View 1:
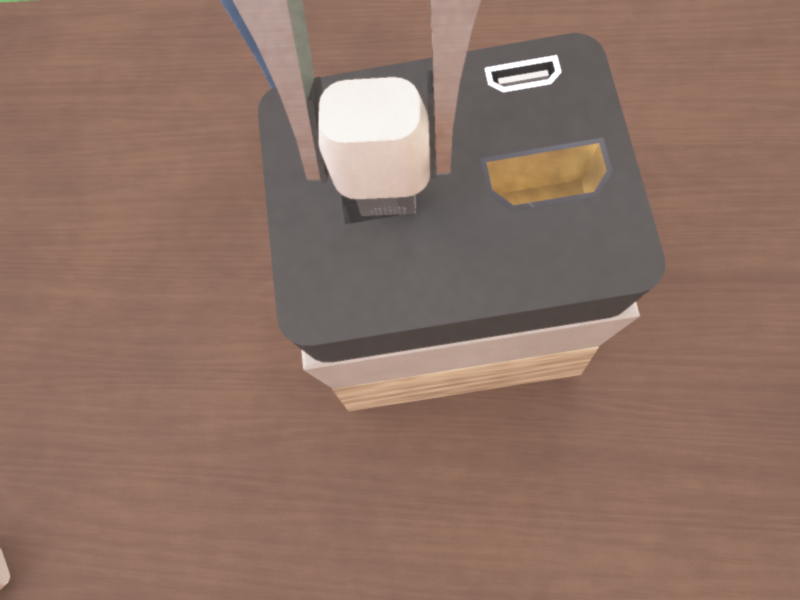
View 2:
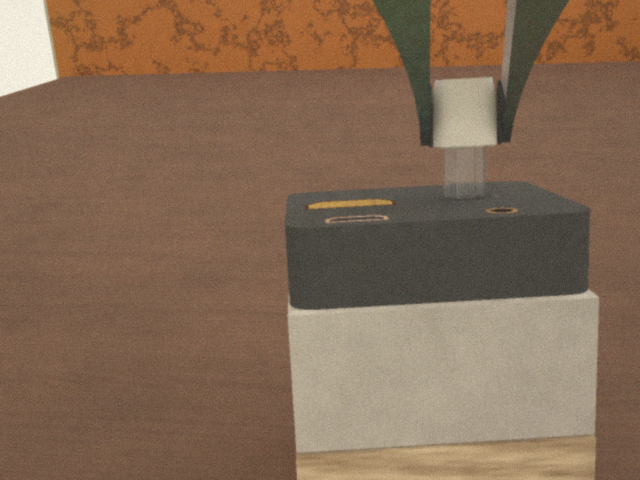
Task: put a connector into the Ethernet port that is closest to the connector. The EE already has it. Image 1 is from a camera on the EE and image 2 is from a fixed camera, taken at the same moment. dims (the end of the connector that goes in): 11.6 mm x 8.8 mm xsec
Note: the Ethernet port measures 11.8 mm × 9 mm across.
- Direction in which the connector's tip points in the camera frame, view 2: [0.05, 0.98, 0.20]
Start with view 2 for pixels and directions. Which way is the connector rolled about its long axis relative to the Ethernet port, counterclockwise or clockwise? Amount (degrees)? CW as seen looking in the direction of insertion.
Clockwise, 7.6°
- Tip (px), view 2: [464, 196]
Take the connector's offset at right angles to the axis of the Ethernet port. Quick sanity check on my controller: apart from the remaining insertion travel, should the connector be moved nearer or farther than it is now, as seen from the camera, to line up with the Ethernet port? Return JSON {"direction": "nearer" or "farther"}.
{"direction": "farther"}
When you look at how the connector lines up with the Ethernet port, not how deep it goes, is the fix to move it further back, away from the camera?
Yes
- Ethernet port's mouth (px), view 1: [369, 205]
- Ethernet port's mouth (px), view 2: [478, 196]
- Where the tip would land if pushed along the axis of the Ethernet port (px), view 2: [464, 197]
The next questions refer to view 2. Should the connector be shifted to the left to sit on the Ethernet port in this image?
No
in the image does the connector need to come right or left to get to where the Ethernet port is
right
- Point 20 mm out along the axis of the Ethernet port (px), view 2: [477, 129]
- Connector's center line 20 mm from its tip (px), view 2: [463, 129]
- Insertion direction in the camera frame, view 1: [0.07, 0.26, 0.96]
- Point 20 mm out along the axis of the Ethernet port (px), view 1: [356, 159]
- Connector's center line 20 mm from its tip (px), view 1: [378, 154]
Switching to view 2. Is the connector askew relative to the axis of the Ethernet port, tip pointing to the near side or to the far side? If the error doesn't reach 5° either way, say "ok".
ok
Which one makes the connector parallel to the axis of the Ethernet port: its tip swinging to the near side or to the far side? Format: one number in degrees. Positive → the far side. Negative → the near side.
0.3
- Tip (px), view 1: [388, 201]
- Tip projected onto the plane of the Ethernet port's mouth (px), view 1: [388, 201]
